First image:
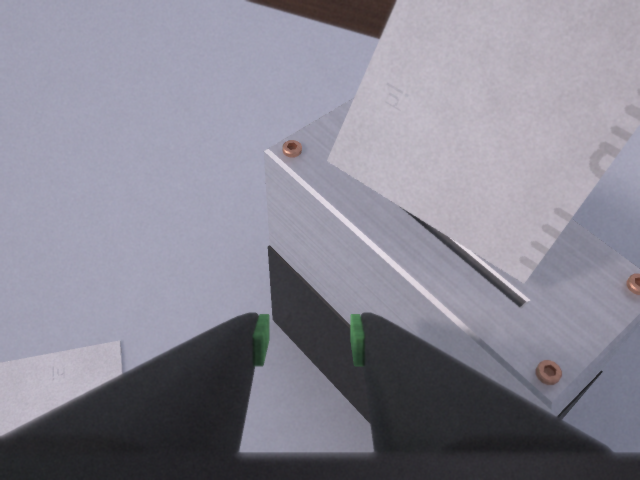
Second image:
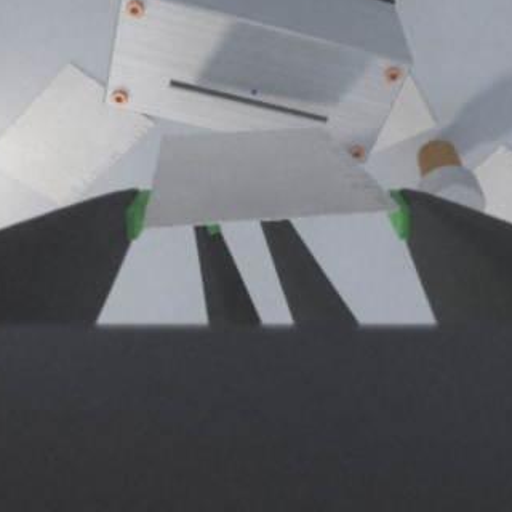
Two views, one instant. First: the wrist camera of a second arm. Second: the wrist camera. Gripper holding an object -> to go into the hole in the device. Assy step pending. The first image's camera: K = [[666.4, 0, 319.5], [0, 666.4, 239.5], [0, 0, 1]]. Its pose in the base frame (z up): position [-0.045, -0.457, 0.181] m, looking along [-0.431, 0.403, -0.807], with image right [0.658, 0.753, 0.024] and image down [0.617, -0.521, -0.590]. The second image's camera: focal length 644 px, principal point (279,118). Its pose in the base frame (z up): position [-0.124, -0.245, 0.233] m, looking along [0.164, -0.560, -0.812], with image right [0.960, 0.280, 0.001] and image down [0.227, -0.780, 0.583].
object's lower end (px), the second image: (244,132)
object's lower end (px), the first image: (422,219)
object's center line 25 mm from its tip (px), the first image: (473,129)
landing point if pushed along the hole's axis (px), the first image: (416,242)
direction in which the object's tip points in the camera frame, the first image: [-0.35, 0.76, 0.55]
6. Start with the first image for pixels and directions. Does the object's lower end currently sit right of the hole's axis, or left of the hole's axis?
left
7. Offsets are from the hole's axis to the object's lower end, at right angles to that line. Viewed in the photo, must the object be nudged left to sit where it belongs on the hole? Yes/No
No
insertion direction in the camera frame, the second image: [0.00, -0.58, 0.81]
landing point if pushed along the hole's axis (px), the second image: (245,117)
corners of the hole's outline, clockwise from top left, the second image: (171,80), (328,118), (326,123), (170,86)
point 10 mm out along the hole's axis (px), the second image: (249,119)
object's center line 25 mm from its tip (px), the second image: (250,149)
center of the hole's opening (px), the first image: (435,229)
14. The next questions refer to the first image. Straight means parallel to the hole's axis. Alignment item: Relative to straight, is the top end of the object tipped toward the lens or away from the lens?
The top end is tipped 22° away from the lens.
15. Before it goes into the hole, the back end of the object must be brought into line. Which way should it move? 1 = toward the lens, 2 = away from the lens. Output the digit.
1
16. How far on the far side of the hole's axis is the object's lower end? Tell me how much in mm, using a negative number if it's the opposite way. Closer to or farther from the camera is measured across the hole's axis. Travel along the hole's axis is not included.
-5
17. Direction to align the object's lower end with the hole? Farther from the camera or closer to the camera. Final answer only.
farther
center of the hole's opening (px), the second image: (250,102)
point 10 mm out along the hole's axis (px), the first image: (442,204)
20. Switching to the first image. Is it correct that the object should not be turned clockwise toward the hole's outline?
No
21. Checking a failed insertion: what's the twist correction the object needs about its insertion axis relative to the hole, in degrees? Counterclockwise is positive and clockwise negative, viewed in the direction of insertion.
-16°
